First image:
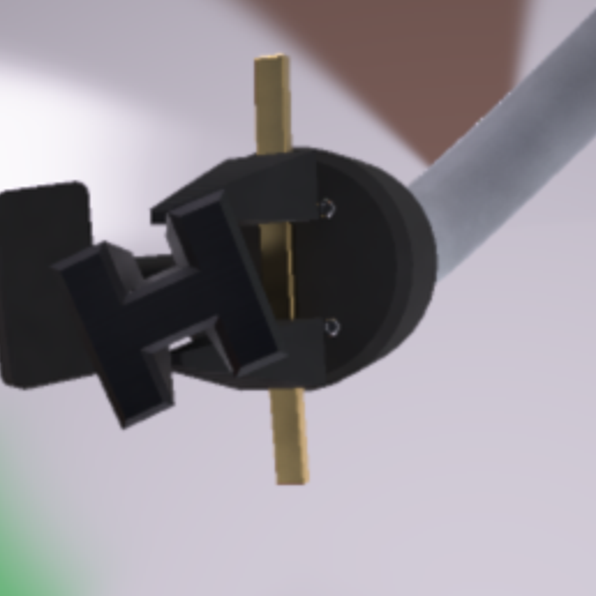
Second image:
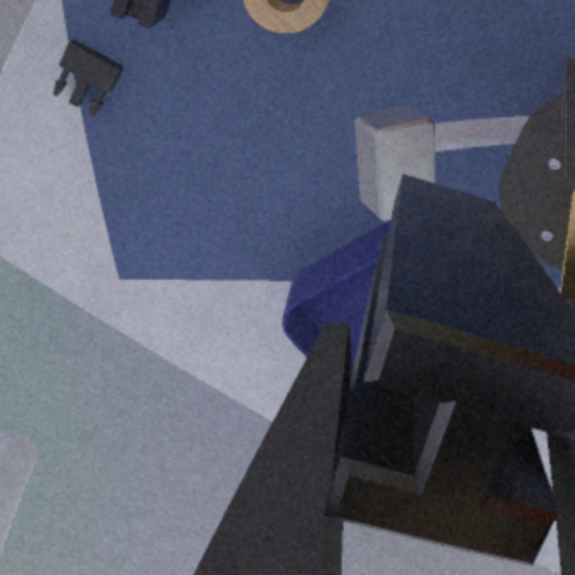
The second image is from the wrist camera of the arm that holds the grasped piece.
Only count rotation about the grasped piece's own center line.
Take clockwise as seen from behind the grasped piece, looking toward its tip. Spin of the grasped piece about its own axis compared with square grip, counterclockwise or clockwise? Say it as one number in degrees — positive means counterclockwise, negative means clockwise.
-18
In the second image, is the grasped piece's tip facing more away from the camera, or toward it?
Away
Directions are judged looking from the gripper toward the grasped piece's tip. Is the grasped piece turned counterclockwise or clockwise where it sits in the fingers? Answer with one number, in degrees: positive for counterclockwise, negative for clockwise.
-18
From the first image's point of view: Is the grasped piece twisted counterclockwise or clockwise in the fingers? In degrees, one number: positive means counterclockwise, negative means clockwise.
18
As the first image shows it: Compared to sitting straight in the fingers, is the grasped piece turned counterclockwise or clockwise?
Counterclockwise
